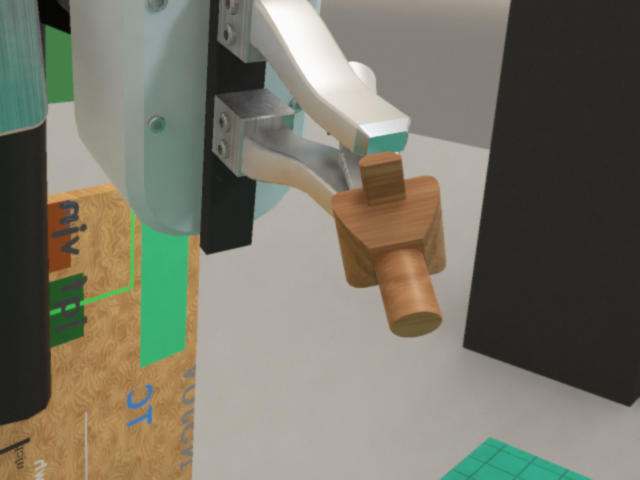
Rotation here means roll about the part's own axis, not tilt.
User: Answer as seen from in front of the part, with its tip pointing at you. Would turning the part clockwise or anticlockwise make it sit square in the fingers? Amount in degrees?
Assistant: 16° clockwise
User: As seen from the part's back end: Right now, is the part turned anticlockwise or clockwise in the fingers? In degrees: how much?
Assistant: 16° clockwise
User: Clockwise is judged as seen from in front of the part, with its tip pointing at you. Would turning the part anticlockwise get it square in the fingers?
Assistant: no
